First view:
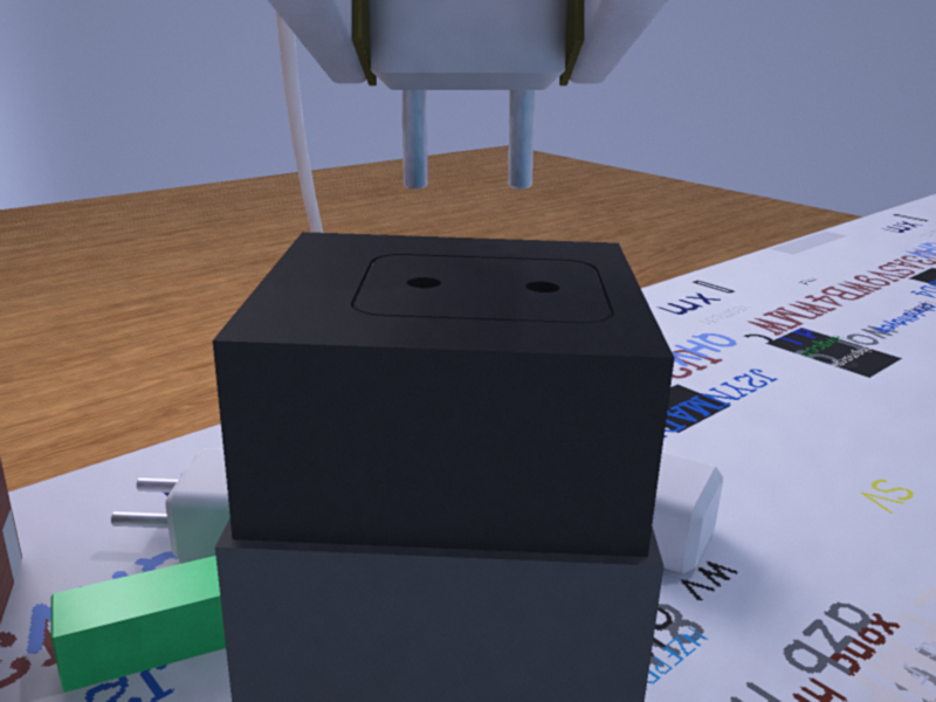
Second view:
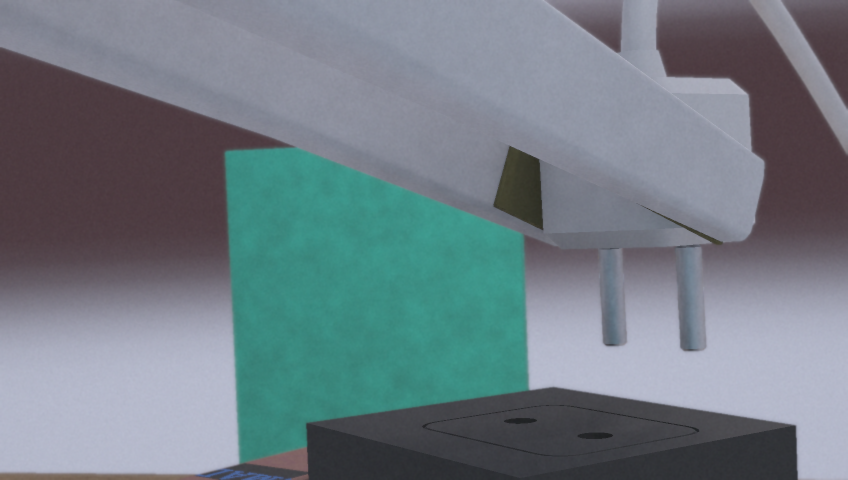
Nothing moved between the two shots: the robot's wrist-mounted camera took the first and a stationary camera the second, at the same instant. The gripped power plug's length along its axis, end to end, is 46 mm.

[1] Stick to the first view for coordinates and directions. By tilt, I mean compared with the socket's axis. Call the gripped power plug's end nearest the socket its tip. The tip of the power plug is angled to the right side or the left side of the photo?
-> It is angled to the right side.

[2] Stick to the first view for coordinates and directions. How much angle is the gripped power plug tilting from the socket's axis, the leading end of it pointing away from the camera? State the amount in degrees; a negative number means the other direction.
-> 0
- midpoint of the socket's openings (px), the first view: (483, 284)
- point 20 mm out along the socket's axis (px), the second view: (551, 304)

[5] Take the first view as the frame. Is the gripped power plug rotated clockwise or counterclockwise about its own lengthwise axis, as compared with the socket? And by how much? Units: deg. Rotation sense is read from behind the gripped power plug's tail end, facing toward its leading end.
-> counterclockwise, 2°

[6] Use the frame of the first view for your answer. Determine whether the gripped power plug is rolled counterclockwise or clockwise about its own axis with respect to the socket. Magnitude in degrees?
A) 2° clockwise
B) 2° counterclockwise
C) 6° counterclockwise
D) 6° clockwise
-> B
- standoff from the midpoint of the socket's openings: 10 mm
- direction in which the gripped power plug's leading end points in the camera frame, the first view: [0.00, 0.92, 0.39]
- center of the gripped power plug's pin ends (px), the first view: (468, 187)
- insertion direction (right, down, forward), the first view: [-0.03, 0.92, 0.39]
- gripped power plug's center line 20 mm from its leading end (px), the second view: (647, 233)
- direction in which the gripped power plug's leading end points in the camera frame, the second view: [0.05, 1.00, 0.01]
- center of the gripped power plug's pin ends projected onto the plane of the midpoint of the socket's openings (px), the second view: (655, 406)
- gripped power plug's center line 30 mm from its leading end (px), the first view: (468, 9)
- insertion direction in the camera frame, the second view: [0.04, 1.00, 0.04]
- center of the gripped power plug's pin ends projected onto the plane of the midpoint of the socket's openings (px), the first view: (466, 241)

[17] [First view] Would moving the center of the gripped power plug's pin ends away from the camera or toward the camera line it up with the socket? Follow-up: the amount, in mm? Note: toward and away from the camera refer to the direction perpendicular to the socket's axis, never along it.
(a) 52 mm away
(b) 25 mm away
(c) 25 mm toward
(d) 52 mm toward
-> c
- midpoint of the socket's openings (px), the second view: (556, 427)
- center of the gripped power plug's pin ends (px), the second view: (653, 347)
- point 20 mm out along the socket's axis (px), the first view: (487, 158)

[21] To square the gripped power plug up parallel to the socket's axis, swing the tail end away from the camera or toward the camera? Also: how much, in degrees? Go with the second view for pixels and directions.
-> toward, 1°
